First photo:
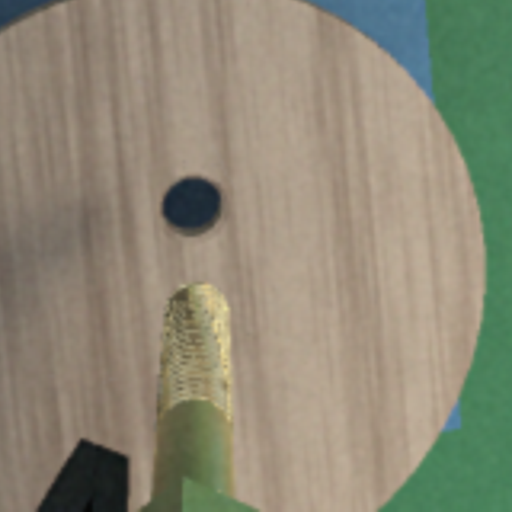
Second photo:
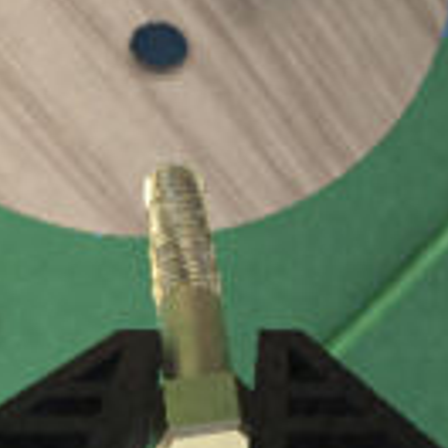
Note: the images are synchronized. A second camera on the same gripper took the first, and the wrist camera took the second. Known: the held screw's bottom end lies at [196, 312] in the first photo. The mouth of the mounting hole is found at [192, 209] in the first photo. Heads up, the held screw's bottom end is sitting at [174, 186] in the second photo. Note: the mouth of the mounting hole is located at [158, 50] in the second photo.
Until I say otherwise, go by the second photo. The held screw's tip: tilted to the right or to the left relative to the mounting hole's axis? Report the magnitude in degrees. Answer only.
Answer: 8.0 degrees left

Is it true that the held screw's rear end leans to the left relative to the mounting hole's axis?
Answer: no

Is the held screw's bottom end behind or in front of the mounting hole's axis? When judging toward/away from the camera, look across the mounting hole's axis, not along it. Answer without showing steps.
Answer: behind

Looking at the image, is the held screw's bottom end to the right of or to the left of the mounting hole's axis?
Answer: right

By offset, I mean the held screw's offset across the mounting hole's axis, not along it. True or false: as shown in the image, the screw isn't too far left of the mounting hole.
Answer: True
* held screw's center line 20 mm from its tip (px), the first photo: [194, 400]
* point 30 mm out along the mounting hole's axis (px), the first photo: [219, 316]
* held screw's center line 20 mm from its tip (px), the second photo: [185, 275]
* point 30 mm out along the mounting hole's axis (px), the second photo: [140, 152]
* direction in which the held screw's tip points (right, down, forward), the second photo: [-0.14, -0.57, 0.81]
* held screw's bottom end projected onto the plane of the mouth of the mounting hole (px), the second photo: [191, 61]
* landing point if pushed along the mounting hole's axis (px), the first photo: [169, 185]

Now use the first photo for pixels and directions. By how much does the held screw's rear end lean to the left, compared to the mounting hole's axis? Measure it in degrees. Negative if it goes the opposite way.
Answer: 5.9

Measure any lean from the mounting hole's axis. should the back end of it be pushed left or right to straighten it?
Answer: right
